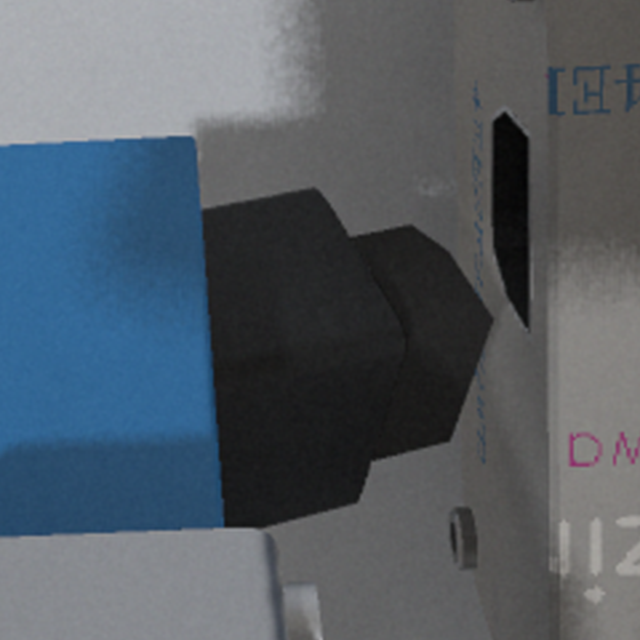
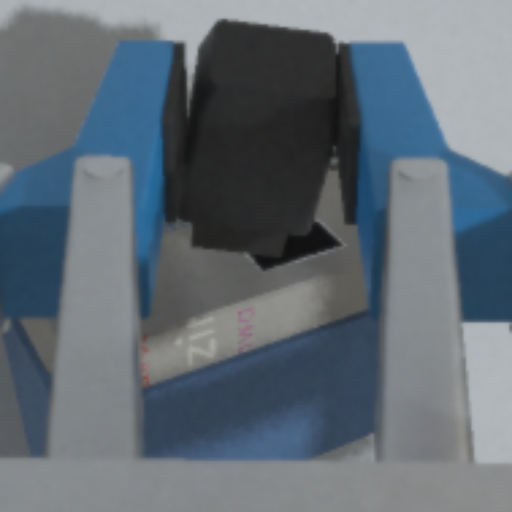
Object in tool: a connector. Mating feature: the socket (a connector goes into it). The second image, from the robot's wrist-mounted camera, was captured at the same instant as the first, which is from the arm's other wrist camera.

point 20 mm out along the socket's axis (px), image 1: (256, 222)
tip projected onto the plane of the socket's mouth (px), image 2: (237, 253)
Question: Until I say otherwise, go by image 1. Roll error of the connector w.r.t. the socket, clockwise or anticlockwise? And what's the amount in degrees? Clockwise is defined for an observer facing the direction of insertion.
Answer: clockwise, 29°
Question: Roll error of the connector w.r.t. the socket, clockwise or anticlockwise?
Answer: clockwise
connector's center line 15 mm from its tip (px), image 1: (265, 362)
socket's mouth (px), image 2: (284, 238)
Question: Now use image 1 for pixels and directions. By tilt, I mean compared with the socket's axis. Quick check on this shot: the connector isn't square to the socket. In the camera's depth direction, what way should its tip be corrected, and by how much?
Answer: Toward the camera, 19°
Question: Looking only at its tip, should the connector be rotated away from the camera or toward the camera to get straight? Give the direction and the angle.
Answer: Toward the camera, 19°
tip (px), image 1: (436, 322)
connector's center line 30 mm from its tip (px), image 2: (265, 99)
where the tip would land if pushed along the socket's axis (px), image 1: (511, 319)
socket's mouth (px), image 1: (510, 210)
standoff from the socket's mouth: 6.0 mm
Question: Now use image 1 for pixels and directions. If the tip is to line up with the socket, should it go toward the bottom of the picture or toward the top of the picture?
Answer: up
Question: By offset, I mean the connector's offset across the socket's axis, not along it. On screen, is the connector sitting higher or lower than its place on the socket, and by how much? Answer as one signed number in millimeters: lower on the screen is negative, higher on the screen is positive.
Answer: -8.6 mm
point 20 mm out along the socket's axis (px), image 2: (286, 136)
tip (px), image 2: (237, 223)
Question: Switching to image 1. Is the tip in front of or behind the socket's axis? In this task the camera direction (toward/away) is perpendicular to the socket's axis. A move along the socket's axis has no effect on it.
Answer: behind
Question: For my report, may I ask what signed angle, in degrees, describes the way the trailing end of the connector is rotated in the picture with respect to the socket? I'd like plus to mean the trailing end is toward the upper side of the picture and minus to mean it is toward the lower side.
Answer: -8°
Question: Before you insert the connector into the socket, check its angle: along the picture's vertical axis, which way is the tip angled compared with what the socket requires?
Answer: Up
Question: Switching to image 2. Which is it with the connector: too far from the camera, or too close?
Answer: Too close to the camera, 4.4 mm.
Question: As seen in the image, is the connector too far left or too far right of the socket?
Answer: Too far left
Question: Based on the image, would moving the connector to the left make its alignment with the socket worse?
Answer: Yes
